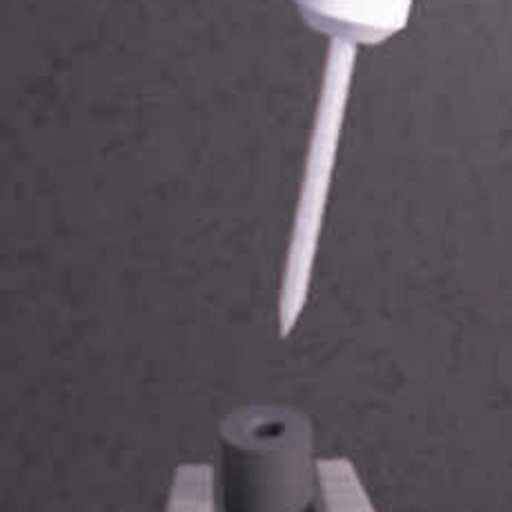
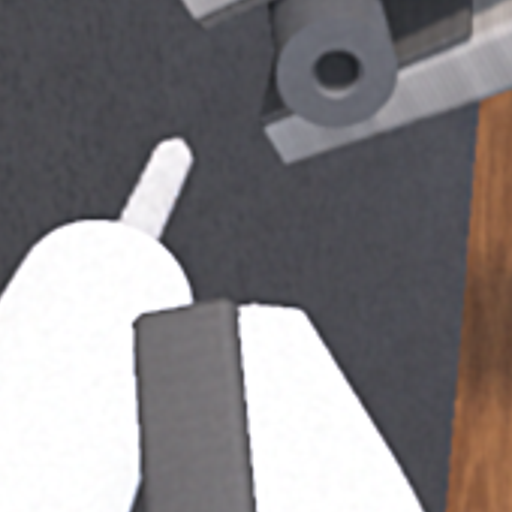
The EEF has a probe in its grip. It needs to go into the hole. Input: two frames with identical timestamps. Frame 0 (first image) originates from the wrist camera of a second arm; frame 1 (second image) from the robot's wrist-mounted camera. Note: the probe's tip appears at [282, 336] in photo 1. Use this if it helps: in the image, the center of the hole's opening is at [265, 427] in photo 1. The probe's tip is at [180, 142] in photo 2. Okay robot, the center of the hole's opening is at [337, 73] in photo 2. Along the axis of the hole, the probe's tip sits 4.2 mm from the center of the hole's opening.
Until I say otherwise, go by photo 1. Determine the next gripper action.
Swing the probe's rear end 11.1 degrees left and 3.0 degrees to the near side, pivoting on its leading end. Move the probe 2.0 mm left and 13.5 mm to the near side. Then push it straight in.
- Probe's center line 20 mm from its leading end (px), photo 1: [317, 162]
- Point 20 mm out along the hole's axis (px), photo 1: [262, 249]
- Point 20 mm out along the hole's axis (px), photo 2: [358, 185]
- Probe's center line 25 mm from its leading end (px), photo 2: [128, 251]
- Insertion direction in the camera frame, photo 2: [0.08, -0.41, 0.91]
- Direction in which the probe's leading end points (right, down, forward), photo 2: [0.22, -0.27, 0.94]
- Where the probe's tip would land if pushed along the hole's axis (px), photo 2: [180, 120]
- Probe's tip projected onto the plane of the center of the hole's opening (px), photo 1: [283, 369]
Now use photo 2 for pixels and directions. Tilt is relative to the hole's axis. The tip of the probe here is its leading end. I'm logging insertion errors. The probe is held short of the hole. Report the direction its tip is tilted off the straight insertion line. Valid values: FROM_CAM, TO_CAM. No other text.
FROM_CAM
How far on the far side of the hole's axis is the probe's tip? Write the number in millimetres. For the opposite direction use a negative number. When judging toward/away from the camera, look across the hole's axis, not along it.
3.1
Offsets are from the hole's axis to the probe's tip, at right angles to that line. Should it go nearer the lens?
Yes
